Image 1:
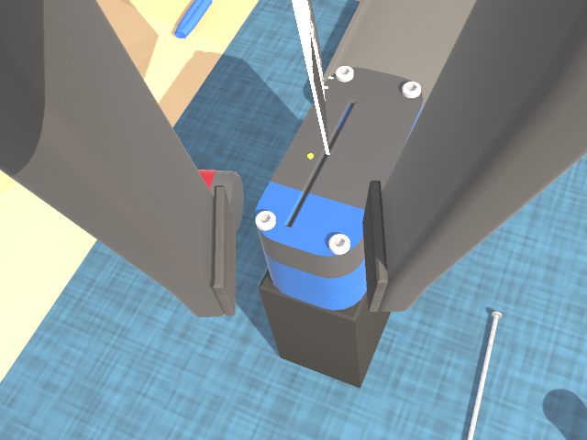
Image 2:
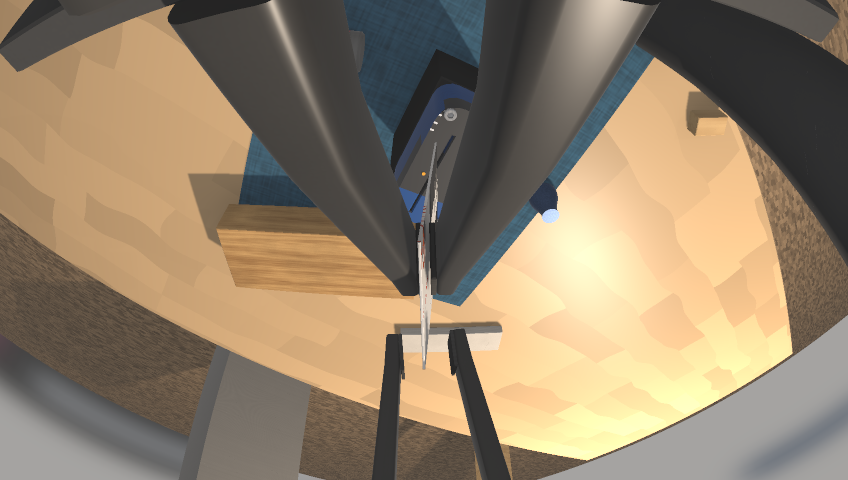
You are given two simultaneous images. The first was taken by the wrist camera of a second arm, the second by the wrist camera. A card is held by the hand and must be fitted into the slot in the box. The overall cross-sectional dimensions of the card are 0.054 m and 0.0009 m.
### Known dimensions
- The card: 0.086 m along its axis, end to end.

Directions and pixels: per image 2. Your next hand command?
Swing the card's tail end 5° right and 10° to the far side, pivoting on its leading end. Turn it 27° clockwise, as seen from its tail end. Move the card 2.6 mm left and 4.8 mm to the far side. Then slide it straight in.
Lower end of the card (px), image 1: (323, 96)
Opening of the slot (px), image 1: (322, 159)
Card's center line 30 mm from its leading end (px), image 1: (304, 8)
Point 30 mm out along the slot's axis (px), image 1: (314, 96)
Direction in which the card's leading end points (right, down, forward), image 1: [0.20, 0.67, 0.71]
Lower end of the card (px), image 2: (436, 194)
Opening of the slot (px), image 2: (430, 176)
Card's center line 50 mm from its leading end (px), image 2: (429, 251)
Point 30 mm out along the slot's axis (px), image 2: (432, 209)
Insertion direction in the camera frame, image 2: [-0.01, -0.68, 0.74]
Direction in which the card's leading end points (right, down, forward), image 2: [0.08, -0.54, 0.84]
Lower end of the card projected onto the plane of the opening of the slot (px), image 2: (434, 168)
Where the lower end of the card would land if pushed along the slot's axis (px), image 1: (328, 147)
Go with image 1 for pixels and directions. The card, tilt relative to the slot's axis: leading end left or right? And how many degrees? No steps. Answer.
Right, 5°
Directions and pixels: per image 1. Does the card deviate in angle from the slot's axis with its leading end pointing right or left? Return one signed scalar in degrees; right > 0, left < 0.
+5
